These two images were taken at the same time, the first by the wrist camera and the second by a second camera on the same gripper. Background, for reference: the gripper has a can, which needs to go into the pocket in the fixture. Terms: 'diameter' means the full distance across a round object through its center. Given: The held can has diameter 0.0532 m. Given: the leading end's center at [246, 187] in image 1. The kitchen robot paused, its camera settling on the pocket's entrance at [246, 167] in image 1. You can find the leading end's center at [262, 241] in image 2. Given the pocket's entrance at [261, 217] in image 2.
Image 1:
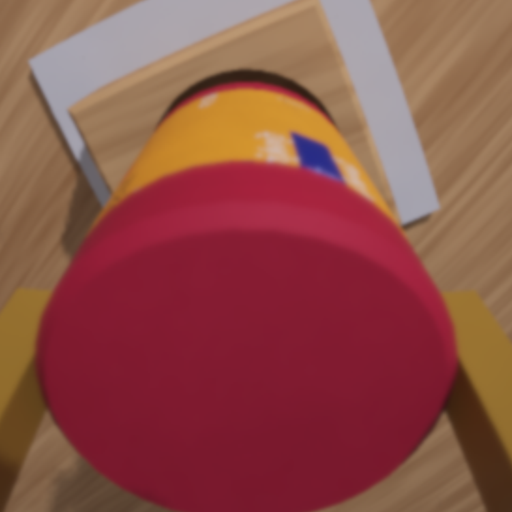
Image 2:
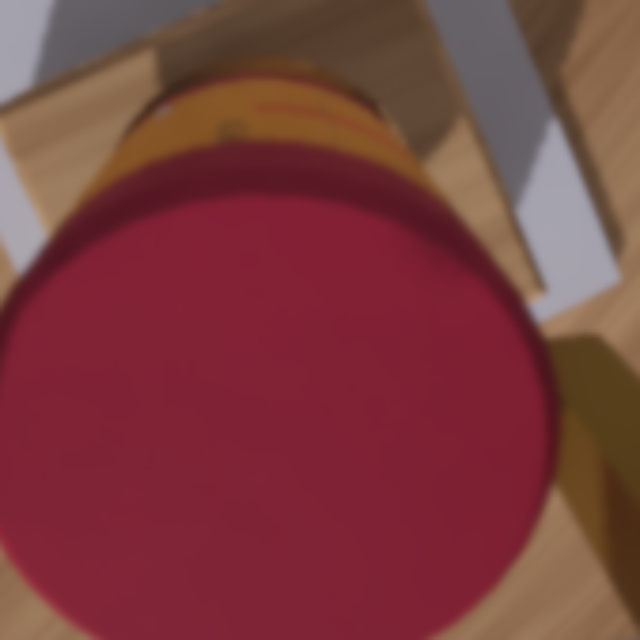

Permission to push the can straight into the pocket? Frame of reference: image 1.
Yes. It's lined up and straight, so push it straight in.
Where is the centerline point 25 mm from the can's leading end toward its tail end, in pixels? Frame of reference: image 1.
[246, 231]
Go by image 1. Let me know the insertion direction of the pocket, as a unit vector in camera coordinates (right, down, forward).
[0.00, -0.31, 0.95]
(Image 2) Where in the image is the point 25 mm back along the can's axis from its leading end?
[262, 290]
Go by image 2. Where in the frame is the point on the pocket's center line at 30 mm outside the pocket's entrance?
[262, 267]
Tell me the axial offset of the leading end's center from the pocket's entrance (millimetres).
15.5
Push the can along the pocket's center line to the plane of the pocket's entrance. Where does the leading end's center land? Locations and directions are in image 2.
[261, 217]
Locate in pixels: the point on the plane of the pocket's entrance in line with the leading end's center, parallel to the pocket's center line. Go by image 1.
[246, 167]
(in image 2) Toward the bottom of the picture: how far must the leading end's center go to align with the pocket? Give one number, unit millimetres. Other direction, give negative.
0.0
